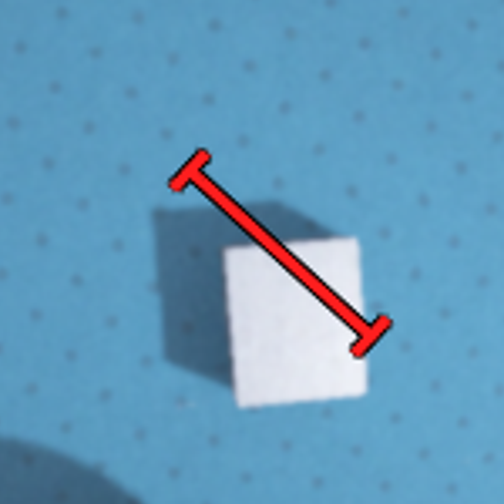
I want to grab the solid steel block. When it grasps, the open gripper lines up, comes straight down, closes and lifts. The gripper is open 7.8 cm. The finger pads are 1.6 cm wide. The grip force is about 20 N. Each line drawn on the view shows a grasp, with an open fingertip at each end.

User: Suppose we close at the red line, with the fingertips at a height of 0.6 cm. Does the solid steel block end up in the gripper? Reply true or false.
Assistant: false
